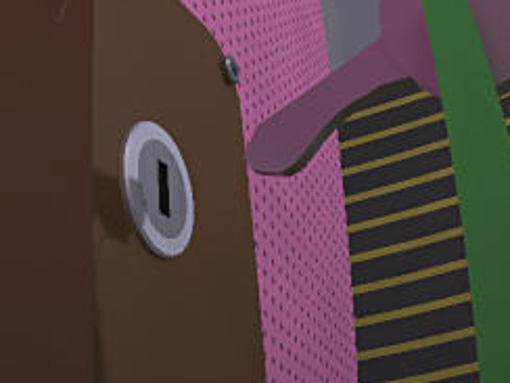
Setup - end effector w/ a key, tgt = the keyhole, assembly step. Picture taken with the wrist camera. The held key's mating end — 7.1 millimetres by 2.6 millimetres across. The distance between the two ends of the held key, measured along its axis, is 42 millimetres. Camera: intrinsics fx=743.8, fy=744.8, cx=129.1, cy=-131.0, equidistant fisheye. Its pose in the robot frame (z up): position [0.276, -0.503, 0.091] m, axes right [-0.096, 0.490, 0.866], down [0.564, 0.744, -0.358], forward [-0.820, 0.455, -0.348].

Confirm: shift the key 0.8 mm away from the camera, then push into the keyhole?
Not yet. Swing the key's rear end 19° down in the image, pivoting on its tip. Then make that move, and guide it straight in.

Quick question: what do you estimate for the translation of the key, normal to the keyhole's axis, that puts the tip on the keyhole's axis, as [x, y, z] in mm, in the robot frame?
[-0.2, 0.8, 0.0]

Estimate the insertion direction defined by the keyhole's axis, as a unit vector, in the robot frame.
[0.00, 0.00, -1.00]

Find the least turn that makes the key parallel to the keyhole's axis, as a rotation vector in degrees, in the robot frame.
[-10, 17, 0]

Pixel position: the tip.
[252, 165]

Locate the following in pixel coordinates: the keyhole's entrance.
[163, 188]

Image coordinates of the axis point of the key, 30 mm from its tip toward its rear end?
[462, 13]

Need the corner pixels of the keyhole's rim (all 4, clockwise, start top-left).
[156, 158], [167, 165], [169, 218], [159, 213]

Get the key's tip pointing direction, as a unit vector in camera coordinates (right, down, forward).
[-0.76, 0.62, 0.17]

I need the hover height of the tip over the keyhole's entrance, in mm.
12.3 mm

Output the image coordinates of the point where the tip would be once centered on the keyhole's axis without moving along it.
[255, 167]

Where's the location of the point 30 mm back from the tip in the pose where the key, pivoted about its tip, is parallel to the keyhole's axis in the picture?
[501, 90]

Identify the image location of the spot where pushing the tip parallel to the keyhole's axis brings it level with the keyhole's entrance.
[160, 186]
